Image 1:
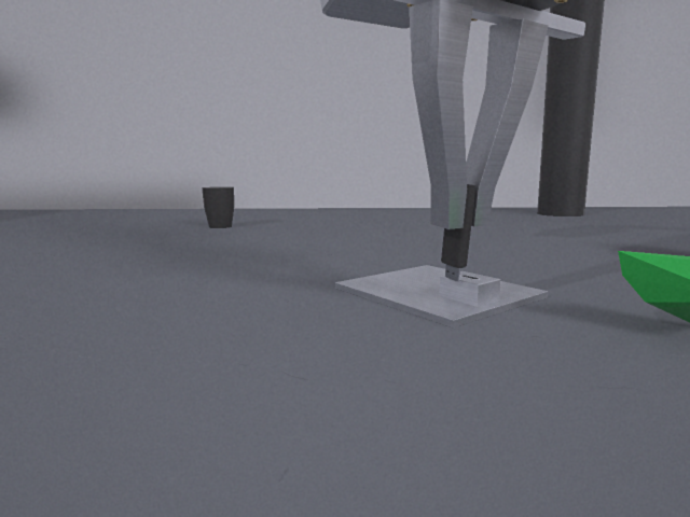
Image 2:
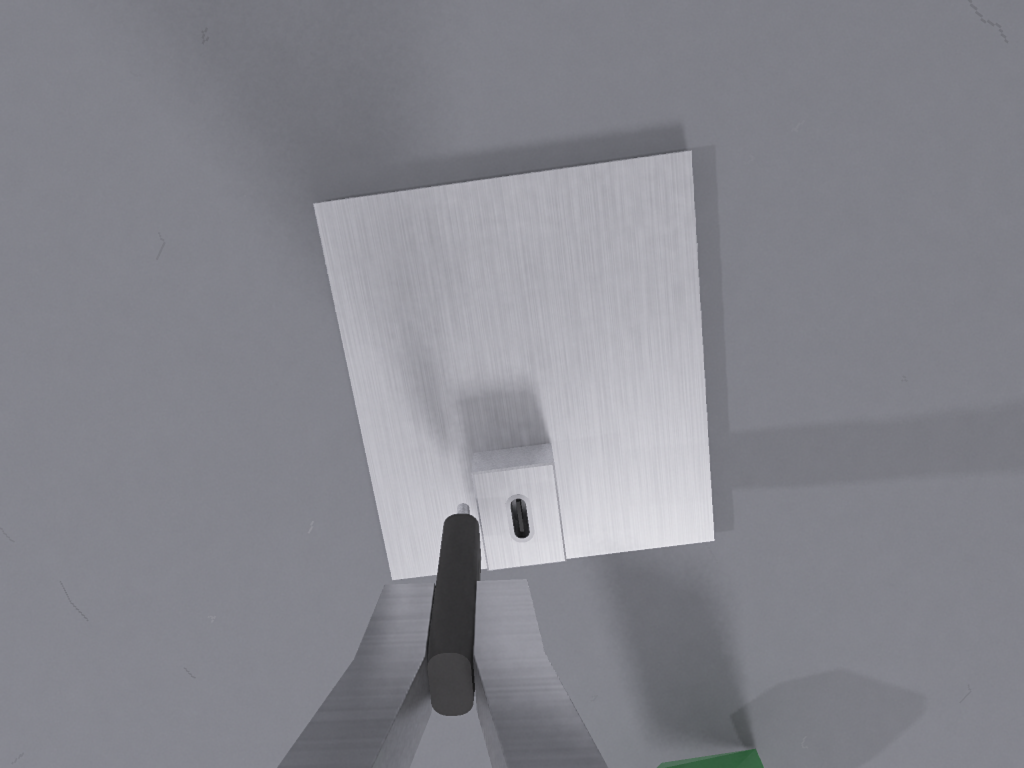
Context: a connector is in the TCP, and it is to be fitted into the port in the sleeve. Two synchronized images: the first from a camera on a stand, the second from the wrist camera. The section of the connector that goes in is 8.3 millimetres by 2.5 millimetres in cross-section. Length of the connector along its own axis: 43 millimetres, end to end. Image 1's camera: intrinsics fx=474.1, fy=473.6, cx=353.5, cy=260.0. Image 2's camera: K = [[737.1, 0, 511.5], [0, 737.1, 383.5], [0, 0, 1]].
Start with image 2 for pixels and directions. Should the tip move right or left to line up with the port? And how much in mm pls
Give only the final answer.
right, 11 mm
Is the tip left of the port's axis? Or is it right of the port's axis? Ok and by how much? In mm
left, 11 mm
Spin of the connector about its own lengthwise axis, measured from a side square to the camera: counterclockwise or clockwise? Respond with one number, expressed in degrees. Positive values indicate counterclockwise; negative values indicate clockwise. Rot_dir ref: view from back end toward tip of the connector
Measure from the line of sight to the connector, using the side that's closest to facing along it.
7
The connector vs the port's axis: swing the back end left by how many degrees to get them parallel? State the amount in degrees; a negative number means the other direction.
1
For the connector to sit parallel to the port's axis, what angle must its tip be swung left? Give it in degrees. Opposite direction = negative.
-1
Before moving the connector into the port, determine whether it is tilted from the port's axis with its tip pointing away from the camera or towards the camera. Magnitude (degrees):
towards, 5°
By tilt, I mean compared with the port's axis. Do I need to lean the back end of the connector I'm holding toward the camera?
Yes.
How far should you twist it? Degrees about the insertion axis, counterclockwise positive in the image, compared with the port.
+6
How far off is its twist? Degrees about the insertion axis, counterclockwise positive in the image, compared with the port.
-6
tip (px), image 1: (451, 279)
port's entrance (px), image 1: (469, 277)
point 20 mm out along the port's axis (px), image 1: (471, 234)
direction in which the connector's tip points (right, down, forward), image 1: [-0.05, 0.96, 0.27]
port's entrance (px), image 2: (520, 518)
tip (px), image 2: (464, 520)
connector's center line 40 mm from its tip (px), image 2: (452, 669)
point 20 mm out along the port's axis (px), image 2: (522, 573)
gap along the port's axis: 1 mm
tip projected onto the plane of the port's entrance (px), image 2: (464, 519)
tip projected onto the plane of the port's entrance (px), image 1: (451, 280)
